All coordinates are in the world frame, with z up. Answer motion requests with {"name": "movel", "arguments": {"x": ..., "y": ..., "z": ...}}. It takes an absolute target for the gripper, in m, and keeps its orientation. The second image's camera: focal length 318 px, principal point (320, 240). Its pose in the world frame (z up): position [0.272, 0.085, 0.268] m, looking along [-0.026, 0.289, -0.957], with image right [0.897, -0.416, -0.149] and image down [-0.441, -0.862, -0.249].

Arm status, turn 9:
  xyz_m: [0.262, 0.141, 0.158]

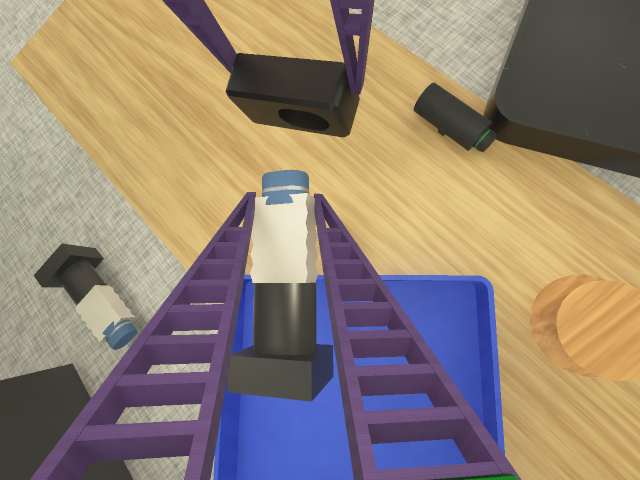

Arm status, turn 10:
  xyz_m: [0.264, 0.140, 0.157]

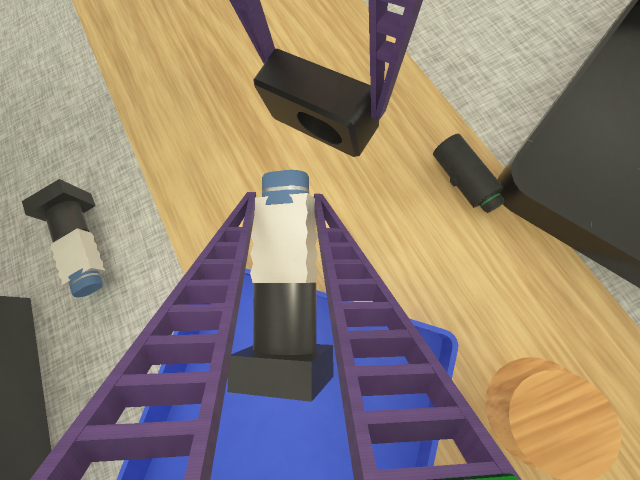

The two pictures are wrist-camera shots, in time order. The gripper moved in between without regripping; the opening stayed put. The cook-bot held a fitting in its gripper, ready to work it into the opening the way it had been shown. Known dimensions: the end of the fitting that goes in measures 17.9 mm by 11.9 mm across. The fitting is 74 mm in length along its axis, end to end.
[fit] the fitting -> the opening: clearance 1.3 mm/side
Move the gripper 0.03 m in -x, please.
{"name": "movel", "arguments": {"x": 0.234, "y": 0.140, "z": 0.157}}
